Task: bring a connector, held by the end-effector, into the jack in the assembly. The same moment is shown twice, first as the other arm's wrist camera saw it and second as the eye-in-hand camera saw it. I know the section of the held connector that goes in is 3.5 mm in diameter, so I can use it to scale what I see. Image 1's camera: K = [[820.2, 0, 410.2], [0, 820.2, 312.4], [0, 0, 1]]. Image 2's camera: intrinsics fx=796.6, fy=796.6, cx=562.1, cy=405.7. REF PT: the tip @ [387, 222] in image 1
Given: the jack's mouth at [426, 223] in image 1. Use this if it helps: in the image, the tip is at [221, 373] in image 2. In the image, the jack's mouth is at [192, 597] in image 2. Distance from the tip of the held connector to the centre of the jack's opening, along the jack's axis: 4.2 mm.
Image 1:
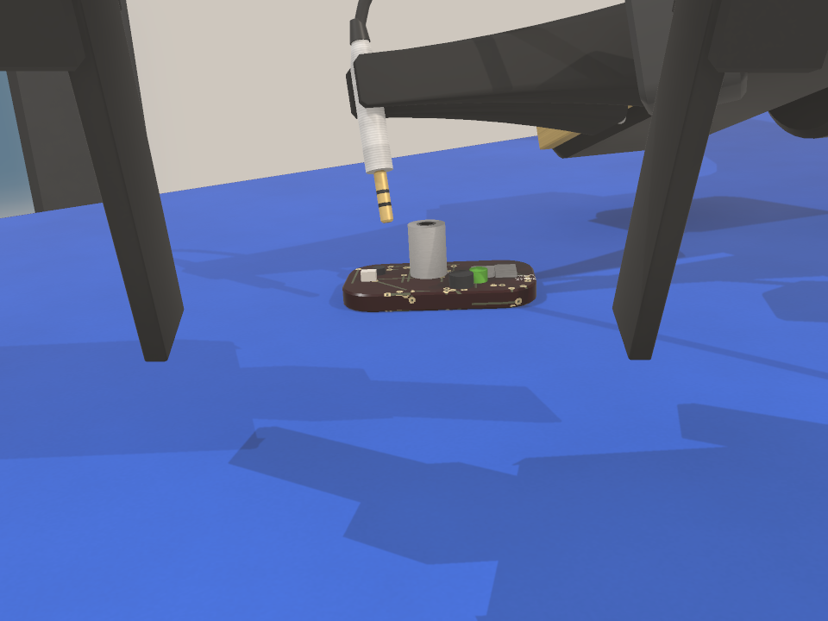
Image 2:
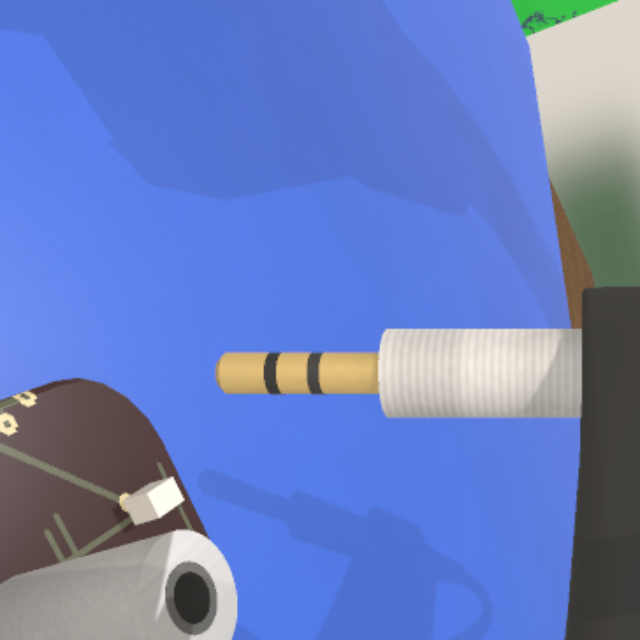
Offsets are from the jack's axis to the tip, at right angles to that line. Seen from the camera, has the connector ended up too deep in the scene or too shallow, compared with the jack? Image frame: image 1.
Too shallow
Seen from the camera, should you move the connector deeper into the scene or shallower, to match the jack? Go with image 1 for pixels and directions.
Deeper
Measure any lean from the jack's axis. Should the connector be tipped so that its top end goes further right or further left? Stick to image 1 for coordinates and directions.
right
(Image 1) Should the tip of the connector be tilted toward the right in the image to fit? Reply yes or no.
no
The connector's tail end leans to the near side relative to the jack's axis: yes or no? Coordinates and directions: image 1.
no
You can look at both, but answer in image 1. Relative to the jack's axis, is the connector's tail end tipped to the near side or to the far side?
far side
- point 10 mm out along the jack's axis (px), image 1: [424, 189]
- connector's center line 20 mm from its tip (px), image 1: [376, 149]
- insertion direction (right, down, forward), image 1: [0.05, 0.94, 0.32]
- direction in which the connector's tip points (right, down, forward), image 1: [0.15, 0.99, 0.00]
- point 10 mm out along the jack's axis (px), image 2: [304, 568]
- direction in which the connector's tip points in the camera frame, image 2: [-1.00, 0.00, 0.00]
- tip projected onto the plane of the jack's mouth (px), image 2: [179, 386]
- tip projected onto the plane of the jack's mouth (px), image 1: [388, 237]
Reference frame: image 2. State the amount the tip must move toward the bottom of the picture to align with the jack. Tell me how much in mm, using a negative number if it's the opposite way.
+16.8
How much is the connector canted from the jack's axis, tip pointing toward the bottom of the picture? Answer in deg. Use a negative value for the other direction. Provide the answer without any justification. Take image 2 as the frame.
-16
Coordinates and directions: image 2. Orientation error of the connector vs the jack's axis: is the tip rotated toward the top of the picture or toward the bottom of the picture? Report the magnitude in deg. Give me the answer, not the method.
16° up
